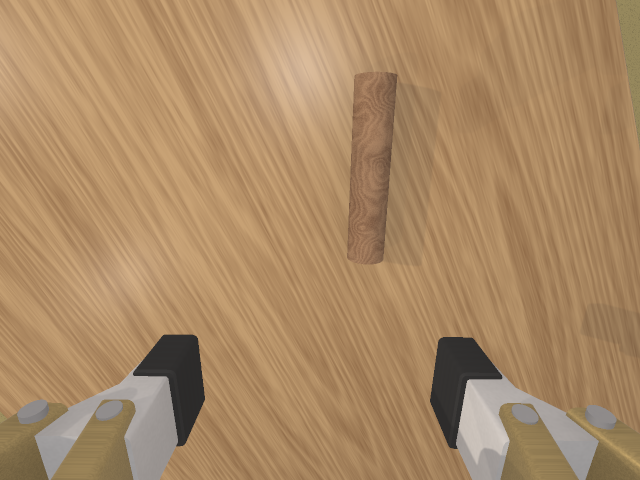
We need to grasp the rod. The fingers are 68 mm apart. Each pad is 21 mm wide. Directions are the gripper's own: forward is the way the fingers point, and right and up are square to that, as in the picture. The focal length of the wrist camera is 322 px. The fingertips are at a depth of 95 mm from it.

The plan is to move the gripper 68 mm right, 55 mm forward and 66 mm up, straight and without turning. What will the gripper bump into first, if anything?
Nothing

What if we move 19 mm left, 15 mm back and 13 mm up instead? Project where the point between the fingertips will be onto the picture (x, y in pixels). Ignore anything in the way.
(238, 367)

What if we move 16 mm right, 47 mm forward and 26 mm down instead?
(353, 347)

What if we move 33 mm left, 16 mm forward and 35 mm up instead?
(211, 240)
